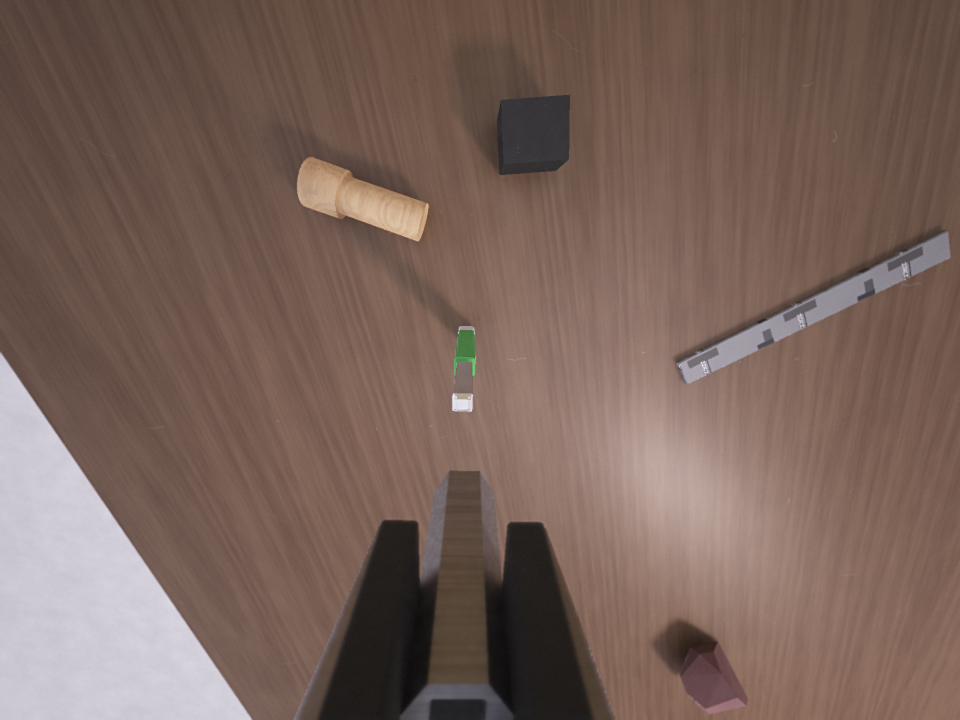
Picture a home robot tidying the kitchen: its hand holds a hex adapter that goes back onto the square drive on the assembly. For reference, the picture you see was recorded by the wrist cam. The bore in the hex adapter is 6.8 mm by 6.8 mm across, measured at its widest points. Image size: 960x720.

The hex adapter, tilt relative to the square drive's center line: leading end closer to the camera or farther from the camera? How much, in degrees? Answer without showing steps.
1 degree farther
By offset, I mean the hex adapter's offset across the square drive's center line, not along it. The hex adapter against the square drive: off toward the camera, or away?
away
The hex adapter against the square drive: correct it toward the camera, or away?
toward the camera
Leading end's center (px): (464, 492)
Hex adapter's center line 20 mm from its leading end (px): (461, 570)
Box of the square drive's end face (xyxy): [454, 396, 470, 412]
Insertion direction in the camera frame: [-0.02, -0.32, 0.95]
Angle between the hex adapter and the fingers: 1 degree
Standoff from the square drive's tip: 33 mm
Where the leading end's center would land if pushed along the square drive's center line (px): (466, 420)
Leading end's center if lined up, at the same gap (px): (458, 470)
